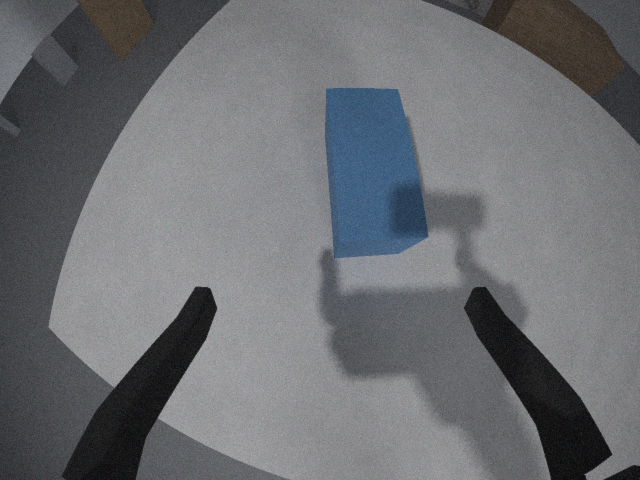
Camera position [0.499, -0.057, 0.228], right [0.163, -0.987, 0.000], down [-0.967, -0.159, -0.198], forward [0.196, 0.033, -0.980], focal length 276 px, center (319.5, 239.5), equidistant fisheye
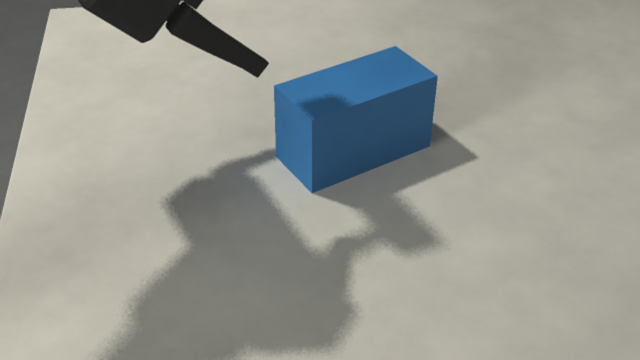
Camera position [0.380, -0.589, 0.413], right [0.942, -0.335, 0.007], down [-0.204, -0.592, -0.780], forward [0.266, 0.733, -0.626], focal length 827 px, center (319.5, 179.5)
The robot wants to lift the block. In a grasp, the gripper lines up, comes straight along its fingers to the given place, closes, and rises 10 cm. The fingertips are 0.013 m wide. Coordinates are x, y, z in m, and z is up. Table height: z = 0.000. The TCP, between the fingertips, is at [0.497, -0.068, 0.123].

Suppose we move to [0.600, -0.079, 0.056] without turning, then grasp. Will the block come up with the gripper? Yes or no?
Yes
